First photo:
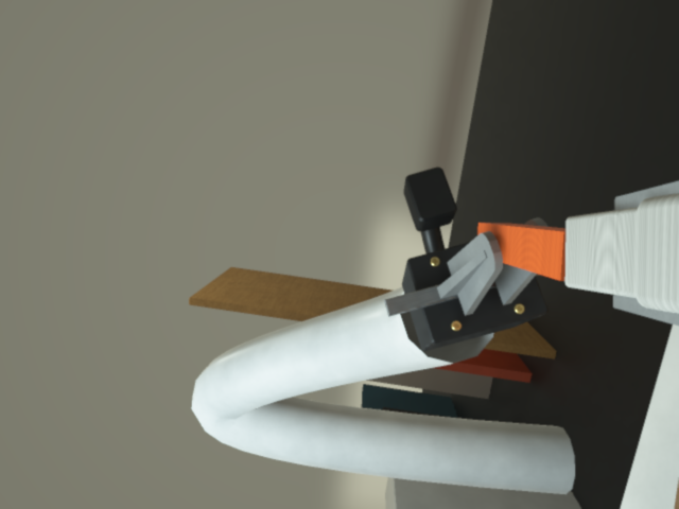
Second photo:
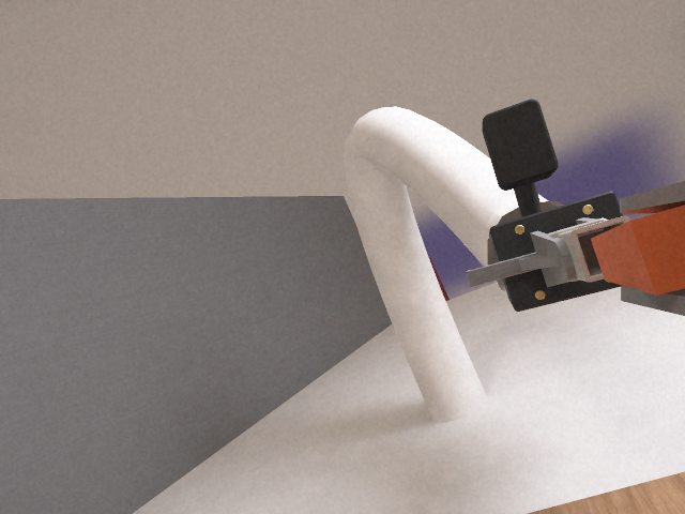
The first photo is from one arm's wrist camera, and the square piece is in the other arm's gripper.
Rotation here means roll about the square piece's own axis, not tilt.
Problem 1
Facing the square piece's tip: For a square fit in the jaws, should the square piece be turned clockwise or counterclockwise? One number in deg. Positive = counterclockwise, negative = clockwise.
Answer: 16
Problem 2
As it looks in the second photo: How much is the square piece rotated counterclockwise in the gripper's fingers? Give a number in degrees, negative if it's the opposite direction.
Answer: 16
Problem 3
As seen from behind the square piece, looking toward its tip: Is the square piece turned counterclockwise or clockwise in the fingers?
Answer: counterclockwise
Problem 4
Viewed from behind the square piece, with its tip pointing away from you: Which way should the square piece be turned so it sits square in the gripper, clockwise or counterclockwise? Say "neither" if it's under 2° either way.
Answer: clockwise
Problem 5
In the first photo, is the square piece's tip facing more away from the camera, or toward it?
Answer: toward
